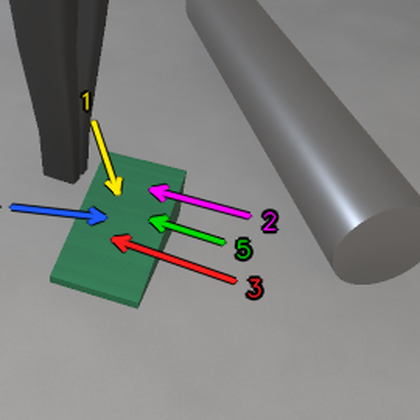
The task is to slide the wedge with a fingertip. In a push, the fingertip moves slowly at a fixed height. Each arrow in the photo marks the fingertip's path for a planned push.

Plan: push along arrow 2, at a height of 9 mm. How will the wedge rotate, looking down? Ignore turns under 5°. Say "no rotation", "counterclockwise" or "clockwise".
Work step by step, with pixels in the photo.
The push goes from (248, 215) to (152, 189).
In the photo, it goes mostly left.
The center of mass is at (126, 220).
The push's line passes above the center of mass.
Pushing left, above the center of mass, turns it counterclockwise.
Answer: counterclockwise
